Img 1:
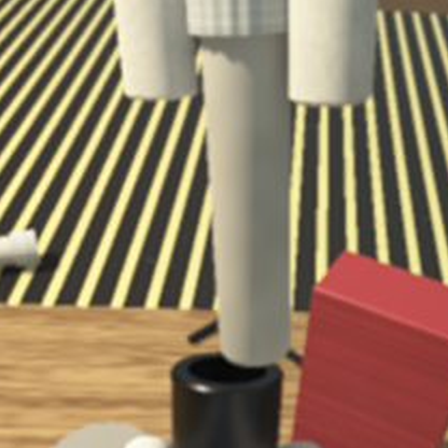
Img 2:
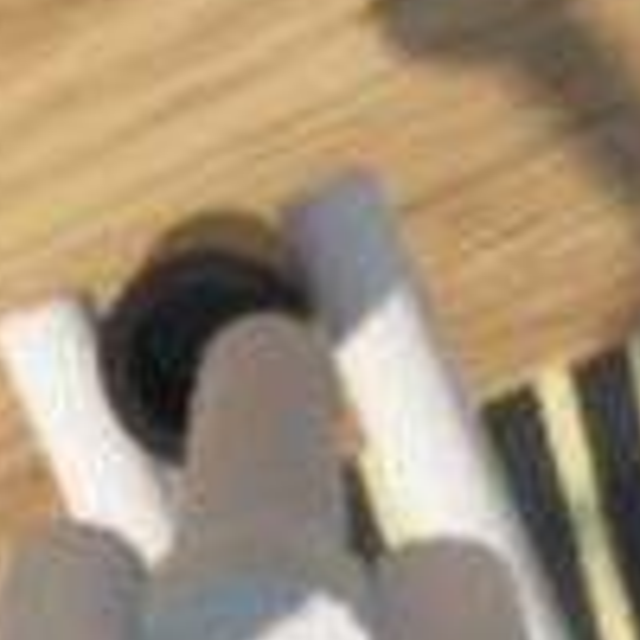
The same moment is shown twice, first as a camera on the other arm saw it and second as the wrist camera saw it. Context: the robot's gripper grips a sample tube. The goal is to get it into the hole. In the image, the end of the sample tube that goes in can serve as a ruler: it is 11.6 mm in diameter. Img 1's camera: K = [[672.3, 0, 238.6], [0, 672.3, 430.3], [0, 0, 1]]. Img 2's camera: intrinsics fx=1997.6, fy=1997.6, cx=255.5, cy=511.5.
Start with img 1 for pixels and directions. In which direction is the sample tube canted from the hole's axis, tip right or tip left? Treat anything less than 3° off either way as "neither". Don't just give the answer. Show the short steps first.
Tip at [255, 350]
30 mm back along its center line: [249, 161]
If it were straight, that would be at [264, 156]
The difference has a component of 15.1 px left
At about 6.94 px/mm, that's 15.1 / 6.94 = 2.2 mm
Its tail end leans asin(2.2 / 30) = 4° that way, so its tip points right
Final answer: right
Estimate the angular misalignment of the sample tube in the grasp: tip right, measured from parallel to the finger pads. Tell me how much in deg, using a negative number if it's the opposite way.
0
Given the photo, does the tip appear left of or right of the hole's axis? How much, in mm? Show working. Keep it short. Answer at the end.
Tip at [255, 350], hole at [227, 369]
Gap along the axis ≈ 4.3 mm
Pushed straight in, it lands at [254, 375]
Its miss has a component of 27.1 px right
Scale that way ≈ 5.86 px/mm
Offset = 27.1 / 5.86 = 4.6 mm
Final answer: right, 4.6 mm
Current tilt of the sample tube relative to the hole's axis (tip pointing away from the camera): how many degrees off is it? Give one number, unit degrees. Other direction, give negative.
9
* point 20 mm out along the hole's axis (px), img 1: [230, 251]
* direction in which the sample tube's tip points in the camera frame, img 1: [0.04, 0.82, 0.56]
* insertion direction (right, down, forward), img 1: [-0.03, 0.90, 0.43]
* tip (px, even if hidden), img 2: [268, 376]
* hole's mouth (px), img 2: [209, 363]
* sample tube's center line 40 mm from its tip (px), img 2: [259, 571]
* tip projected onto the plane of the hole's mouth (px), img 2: [269, 368]
